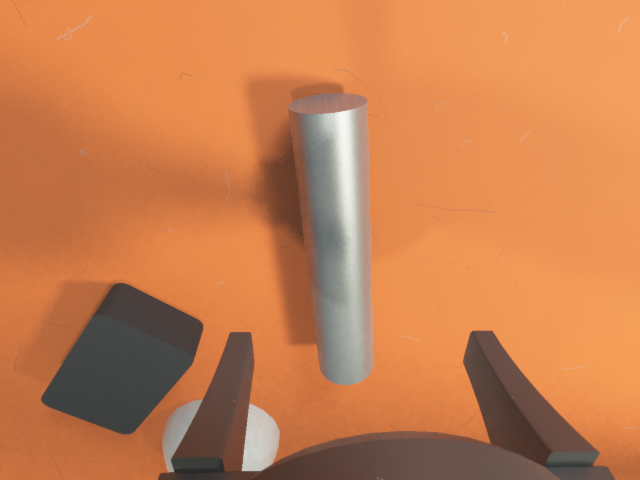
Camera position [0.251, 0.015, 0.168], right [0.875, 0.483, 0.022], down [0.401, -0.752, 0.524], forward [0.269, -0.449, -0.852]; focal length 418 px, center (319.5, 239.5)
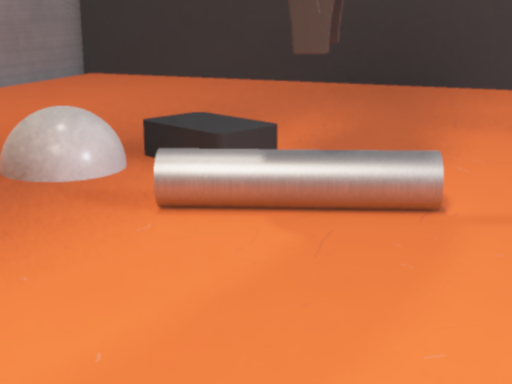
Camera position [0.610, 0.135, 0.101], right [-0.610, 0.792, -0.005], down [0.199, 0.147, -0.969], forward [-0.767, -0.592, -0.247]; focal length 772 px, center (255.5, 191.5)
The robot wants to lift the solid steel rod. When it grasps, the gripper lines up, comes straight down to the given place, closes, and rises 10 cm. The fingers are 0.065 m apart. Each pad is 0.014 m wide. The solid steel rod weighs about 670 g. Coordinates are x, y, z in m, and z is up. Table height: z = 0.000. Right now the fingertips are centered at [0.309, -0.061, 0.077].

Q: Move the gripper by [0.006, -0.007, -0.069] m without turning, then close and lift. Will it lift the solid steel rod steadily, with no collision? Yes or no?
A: Yes

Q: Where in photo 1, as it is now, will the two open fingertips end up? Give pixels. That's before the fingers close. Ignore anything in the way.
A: [276, 249] and [418, 249]

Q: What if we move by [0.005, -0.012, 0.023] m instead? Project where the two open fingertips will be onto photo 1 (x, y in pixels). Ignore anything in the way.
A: [240, 444] and [477, 441]
